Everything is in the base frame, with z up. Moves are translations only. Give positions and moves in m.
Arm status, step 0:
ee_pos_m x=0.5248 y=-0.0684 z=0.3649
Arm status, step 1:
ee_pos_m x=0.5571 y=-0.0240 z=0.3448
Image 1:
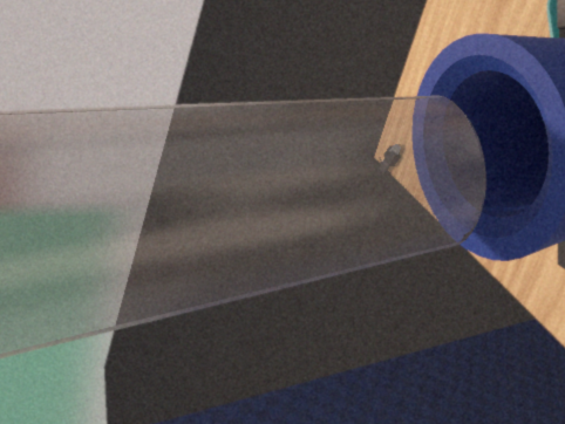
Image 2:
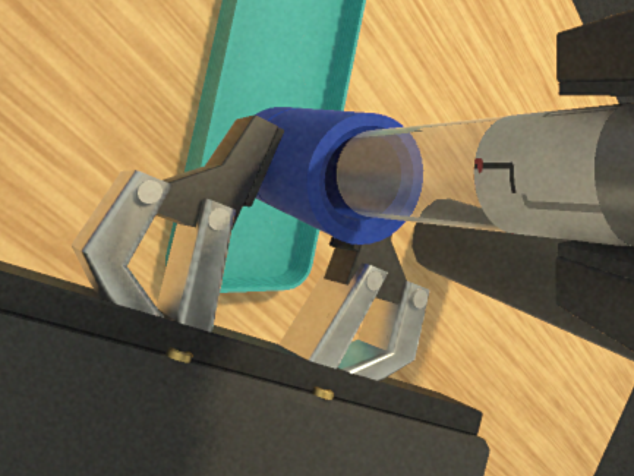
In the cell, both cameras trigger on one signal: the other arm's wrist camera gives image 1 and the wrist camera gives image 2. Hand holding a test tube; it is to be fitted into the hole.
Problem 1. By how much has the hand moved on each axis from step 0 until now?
x=0.0323 y=0.0444 z=-0.0201

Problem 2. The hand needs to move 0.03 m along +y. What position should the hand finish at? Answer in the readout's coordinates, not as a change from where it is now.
x=0.5571 y=0.0060 z=0.3448
